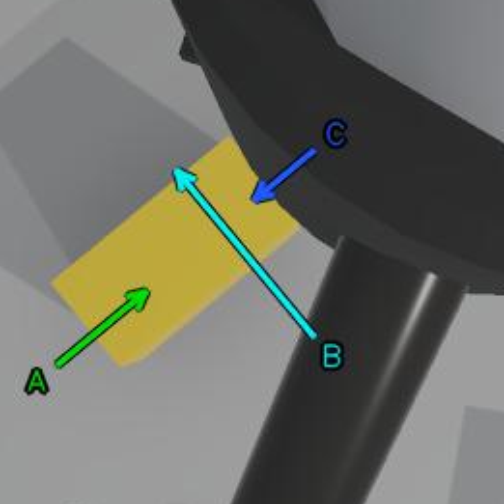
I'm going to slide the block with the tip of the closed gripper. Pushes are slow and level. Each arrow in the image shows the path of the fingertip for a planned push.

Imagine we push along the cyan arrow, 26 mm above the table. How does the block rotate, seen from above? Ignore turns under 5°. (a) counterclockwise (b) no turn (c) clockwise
a
